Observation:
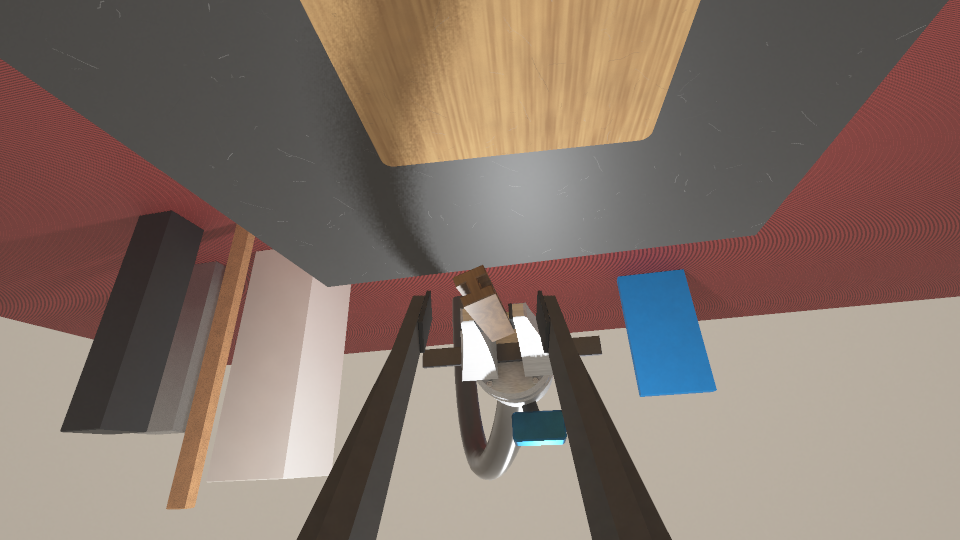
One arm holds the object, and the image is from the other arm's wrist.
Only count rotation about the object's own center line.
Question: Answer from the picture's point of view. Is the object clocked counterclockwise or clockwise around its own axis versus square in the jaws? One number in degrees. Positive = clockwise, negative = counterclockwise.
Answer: -18
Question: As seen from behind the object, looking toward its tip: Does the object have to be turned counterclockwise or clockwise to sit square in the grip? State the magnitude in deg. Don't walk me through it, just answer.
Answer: 18° counterclockwise
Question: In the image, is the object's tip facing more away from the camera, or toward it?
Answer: Toward
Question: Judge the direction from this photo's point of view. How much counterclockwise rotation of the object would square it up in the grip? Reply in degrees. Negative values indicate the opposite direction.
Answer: -18
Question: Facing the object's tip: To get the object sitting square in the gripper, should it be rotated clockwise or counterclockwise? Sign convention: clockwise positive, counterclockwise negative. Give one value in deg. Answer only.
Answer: +18
